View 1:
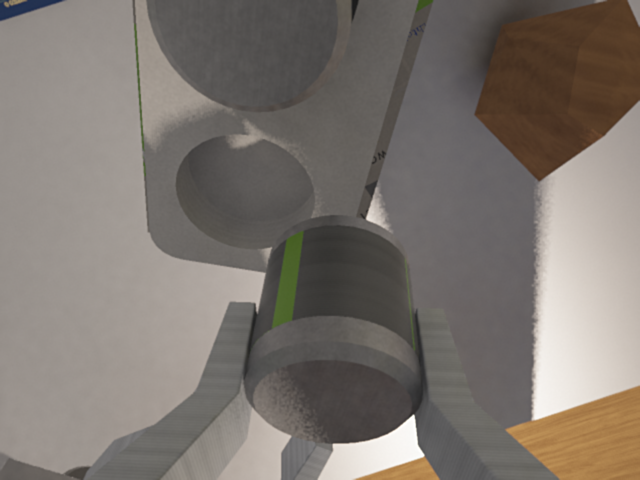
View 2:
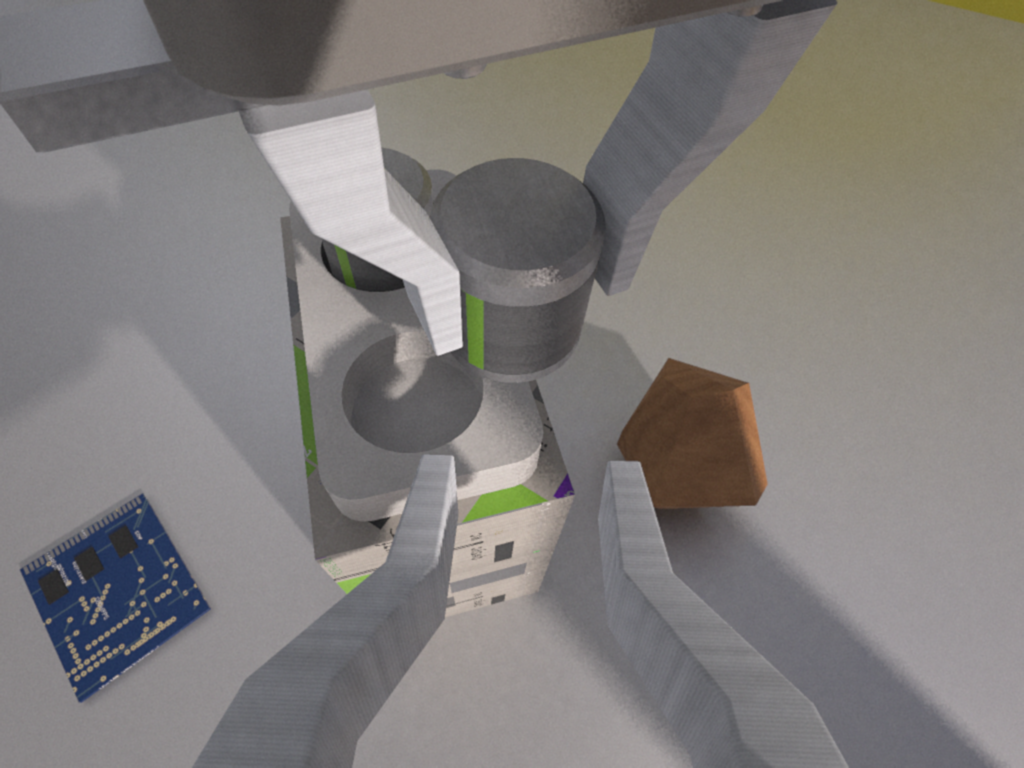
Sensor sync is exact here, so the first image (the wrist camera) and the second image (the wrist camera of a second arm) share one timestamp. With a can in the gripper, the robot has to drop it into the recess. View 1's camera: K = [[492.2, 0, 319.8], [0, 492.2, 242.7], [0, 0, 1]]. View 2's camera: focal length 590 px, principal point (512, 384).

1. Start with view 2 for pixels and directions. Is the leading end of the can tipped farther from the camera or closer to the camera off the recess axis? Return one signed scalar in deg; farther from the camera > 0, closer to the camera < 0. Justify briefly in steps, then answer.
If it were straight, the can would be seen about 37° from end-on
It's seen about 35° from end-on
Its tail end leans 37 - 35 = 2° closer to the camera, so its leading end points farther from the camera
So: +2
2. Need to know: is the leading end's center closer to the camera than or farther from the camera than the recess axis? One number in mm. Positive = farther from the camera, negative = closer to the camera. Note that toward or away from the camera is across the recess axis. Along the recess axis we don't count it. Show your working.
View 2: leading end at (510, 327), recess at (413, 388)
View 1: leading end at (338, 263), recess at (245, 197)
Let g be the gap along the axis, d the offset away from view 2's camera, and s the offset to the right in view 2
s ≈ 23.7 mm
In view 2 it looks 9.5 mm out along the axis: 0.52 g + 0.84 d - 0.13 s = 9.5
In view 1 it looks 8.6 mm out along the axis: 0.6 g - 0.8 d + 0.03 s = 8.6
Solving: g = 18.1 mm, d = 3.7 mm
So: +3.7
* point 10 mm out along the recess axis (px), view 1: (238, 222)
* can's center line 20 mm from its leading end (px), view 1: (335, 335)
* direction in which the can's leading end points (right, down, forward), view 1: [0.06, -0.66, 0.74]
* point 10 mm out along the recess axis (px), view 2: (409, 366)
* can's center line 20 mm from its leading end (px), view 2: (514, 268)
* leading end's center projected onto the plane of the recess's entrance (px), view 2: (507, 370)
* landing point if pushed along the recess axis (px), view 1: (339, 214)
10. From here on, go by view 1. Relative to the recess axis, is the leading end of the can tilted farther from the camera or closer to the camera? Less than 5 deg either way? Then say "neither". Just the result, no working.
neither
